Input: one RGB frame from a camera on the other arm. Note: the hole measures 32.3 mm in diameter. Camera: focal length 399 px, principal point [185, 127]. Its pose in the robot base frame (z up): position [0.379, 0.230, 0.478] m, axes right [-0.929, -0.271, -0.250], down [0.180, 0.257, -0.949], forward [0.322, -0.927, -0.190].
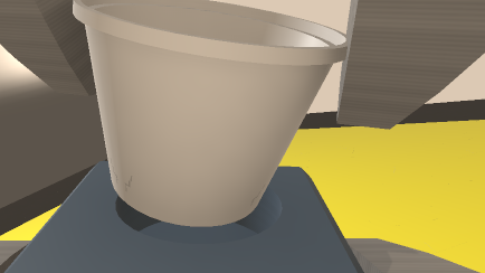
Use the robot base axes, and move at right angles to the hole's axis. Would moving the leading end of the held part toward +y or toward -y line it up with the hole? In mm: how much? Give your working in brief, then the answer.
Move to the right ≈ 2.3 mm, along [-0.93, -0.25, -0.25]
Move further from the camera ≈ 0.5 mm, along [0.25, -0.97, 0.07]
y: 2.3 × -0.25 + 0.5 × -0.97 = -1.1 mm
Final answer: -y, 1.1 mm
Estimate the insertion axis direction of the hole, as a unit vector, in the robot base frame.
[0.26, 0.00, -0.97]
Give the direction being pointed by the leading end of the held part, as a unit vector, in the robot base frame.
[0.42, -0.10, -0.90]
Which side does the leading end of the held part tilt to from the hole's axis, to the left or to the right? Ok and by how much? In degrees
left, 8°
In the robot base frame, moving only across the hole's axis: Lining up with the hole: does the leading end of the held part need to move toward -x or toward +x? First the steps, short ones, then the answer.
Move to the right ≈ 2.3 mm, along [-0.93, -0.25, -0.25]
Move further from the camera ≈ 0.5 mm, along [0.25, -0.97, 0.07]
x: 2.3 × -0.93 + 0.5 × 0.25 = -2.0 mm
Final answer: -x
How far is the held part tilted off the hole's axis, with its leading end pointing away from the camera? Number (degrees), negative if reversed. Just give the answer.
8
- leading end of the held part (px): [186, 179]
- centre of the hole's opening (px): [198, 199]
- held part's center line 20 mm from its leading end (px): [202, 80]
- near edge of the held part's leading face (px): [183, 225]
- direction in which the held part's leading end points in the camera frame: [-0.14, 0.91, 0.40]
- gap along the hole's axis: 4.3 mm
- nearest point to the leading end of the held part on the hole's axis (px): [198, 178]
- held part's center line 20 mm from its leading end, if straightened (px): [186, 76]
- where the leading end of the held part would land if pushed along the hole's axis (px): [186, 200]
